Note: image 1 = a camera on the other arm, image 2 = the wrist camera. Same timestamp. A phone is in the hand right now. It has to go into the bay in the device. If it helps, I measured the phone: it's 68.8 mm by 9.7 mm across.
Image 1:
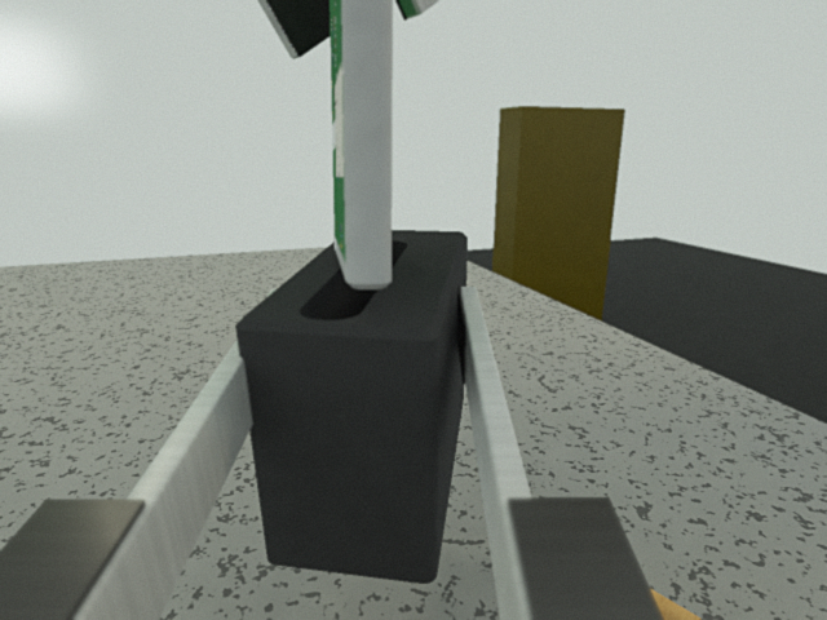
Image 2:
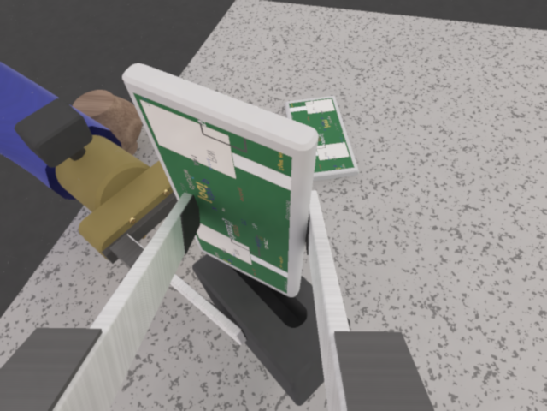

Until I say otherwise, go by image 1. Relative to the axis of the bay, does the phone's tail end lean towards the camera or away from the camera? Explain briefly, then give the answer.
If it were straight, the phone would be seen about 74° from end-on
It's seen about 81° from end-on
Its tail end leans 81 - 74 = 7° away from the camera, so its leading end points towards the camera
So: away

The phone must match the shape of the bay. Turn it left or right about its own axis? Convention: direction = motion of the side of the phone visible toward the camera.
left

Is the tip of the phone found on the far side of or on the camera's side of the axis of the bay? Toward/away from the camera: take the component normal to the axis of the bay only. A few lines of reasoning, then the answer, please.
Image 1: leading end at [357, 265], bay at [363, 271]
Image 2: leading end at [247, 267], bay at [260, 280]
Let g be the gap along the axis, d the offset away from image 1's camera, and s the offset to the right in image 1
s ≈ -1.5 mm
In image 1 it looks 1.8 mm out along the axis: 0.96 g + 0.29 d = 1.8
In image 2 it looks 9.7 mm out along the axis: 0.46 g - 0.68 d - 0.57 s = 9.7
Solving: g = 4.8 mm, d = -9.7 mm
So: camera's side

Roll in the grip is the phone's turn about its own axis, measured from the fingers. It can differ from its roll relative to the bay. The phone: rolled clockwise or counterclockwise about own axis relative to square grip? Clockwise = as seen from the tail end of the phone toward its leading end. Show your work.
Across its leading end, its midline runs from [344, 265] to [370, 264]
Square in the fingers, that would run from [345, 266] to [368, 263]
So it's rolled about 28° clockwise
So: clockwise

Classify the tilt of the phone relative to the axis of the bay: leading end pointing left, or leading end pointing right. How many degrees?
2° left

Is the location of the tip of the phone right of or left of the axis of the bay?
left

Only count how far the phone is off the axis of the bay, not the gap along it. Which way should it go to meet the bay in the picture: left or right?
Right

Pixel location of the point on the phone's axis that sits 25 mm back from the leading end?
[356, 168]

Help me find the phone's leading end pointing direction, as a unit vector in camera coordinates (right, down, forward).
[-0.01, 0.97, 0.23]

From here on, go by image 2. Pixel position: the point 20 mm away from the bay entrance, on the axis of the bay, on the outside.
[255, 264]

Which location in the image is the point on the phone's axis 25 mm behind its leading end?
[244, 250]

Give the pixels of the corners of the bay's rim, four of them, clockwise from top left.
[215, 250], [233, 236], [312, 314], [292, 332]

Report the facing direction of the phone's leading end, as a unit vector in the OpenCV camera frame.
[0.02, 0.52, 0.85]

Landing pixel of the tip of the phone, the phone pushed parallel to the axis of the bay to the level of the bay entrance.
[249, 271]

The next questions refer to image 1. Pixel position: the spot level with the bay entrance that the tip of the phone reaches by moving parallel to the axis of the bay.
[358, 282]

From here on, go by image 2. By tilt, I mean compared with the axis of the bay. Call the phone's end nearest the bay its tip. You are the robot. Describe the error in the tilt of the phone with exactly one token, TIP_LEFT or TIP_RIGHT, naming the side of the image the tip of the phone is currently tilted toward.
TIP_LEFT

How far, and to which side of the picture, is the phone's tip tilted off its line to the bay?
3° to the left
